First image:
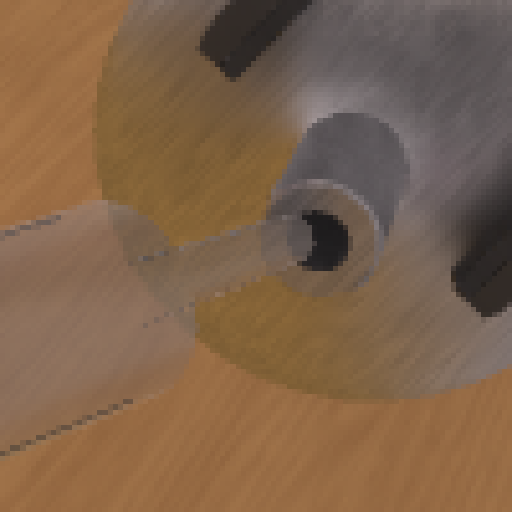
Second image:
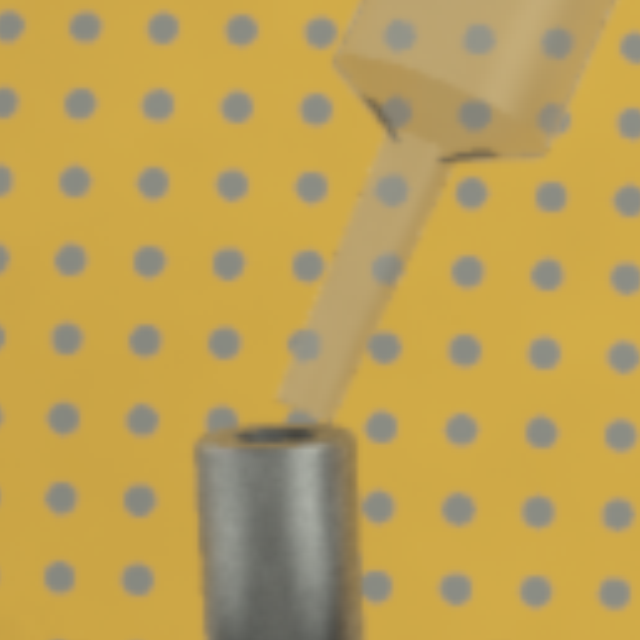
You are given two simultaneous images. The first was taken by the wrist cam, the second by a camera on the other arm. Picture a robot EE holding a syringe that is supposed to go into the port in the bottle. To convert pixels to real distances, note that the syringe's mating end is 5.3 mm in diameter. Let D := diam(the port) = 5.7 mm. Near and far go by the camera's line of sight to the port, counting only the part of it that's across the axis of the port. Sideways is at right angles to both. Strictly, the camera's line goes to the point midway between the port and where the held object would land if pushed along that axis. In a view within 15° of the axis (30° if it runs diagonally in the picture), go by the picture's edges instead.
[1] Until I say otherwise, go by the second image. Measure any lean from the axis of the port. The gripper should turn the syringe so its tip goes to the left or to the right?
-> So the tip goes to the right.
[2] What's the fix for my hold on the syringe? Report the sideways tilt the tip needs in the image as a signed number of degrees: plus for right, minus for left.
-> 26°
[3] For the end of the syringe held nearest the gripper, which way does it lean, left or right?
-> right
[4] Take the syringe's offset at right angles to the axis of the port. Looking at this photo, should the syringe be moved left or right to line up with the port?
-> It should be moved left.
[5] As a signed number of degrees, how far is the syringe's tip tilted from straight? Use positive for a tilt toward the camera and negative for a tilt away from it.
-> +12°
